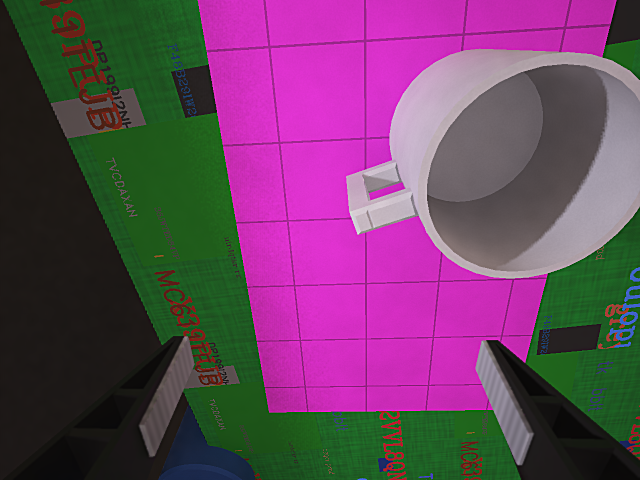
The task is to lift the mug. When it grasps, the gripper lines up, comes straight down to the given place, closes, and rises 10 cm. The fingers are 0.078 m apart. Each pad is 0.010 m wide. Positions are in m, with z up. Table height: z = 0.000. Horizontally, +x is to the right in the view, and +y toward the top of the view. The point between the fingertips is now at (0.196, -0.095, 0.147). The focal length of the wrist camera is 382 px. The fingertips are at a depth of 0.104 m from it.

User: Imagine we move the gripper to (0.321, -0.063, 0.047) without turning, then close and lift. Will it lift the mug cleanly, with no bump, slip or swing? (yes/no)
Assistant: yes
